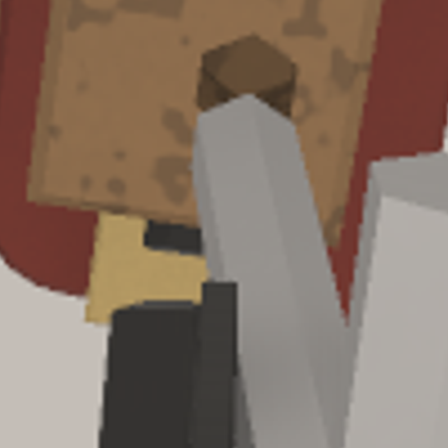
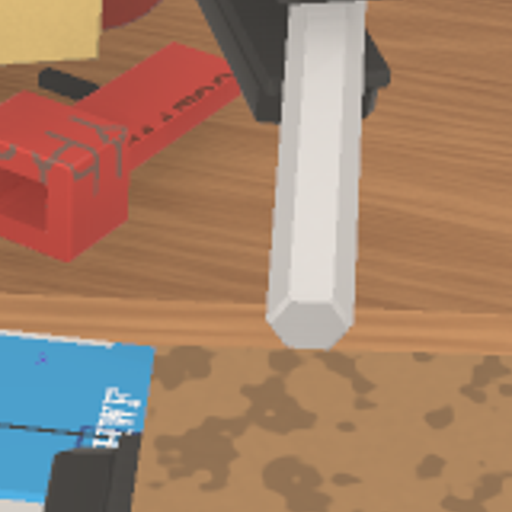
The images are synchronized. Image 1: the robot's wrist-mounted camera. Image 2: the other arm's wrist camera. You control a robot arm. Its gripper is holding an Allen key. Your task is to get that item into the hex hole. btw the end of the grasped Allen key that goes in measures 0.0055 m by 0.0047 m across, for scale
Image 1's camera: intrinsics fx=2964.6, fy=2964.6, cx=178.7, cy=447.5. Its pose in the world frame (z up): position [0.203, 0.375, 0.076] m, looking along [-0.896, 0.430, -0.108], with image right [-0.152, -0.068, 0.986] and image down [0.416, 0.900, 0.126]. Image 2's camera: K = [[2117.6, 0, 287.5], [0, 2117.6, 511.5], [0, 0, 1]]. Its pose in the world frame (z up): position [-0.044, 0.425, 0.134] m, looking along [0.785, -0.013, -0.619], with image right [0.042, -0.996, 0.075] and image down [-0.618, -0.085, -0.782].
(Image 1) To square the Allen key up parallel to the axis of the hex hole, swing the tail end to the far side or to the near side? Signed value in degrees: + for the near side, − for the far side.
0.6

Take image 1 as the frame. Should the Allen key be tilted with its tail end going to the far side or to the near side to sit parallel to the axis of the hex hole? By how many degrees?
0.6° to the near side

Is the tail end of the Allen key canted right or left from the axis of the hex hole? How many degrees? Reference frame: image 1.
5.7° right

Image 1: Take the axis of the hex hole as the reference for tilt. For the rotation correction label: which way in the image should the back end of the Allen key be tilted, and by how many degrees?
Left, 5.7°

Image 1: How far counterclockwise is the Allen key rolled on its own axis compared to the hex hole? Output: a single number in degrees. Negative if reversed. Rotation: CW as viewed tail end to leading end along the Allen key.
1.9
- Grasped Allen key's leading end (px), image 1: (241, 143)
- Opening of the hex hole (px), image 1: (246, 86)
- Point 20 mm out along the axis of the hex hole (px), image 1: (235, 226)
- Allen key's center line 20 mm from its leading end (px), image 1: (276, 308)
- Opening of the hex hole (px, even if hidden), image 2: (303, 419)
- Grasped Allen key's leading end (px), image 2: (309, 325)
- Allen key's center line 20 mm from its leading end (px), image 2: (321, 117)
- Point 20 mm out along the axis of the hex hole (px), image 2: (317, 217)
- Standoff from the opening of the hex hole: 8.8 mm
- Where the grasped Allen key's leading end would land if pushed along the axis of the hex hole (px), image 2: (303, 419)
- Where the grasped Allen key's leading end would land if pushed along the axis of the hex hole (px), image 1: (246, 86)
